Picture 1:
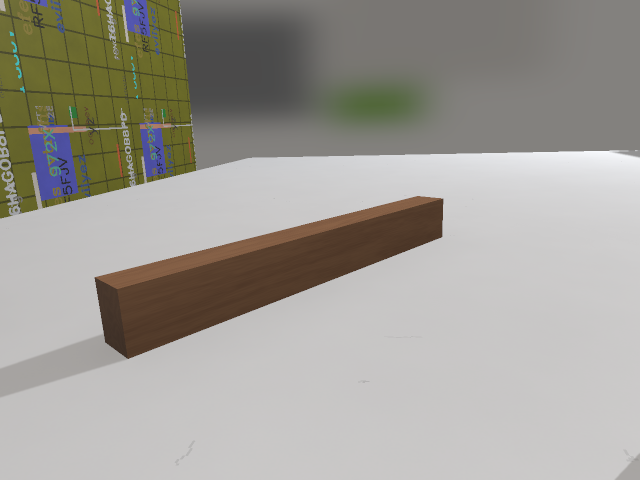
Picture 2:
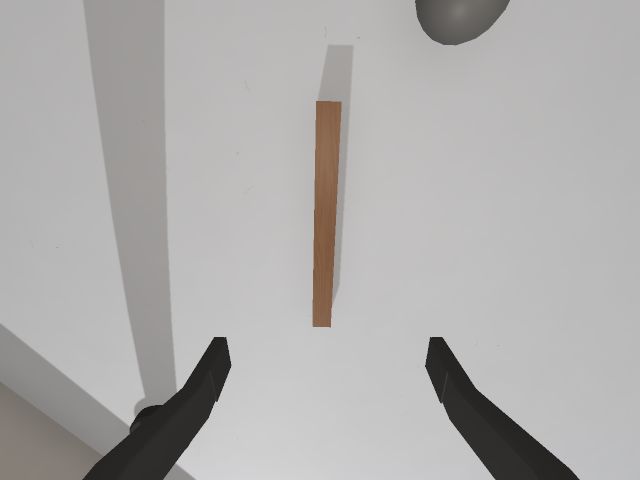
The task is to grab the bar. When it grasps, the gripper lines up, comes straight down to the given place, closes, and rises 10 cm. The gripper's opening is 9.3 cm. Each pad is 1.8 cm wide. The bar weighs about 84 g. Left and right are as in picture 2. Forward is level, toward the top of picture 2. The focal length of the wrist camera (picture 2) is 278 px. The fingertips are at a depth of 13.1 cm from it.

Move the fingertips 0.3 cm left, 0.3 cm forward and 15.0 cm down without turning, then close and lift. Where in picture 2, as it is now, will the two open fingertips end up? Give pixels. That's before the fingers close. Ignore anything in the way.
(275, 232) and (371, 231)

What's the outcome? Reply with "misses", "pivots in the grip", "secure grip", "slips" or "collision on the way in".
misses

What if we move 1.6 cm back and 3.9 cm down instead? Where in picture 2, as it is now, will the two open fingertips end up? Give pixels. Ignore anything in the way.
(252, 323) and (402, 323)

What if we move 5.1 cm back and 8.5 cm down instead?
(269, 321) and (383, 321)

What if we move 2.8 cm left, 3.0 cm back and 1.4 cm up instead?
(167, 421) and (366, 423)

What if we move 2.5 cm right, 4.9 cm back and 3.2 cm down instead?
(293, 372) and (438, 373)
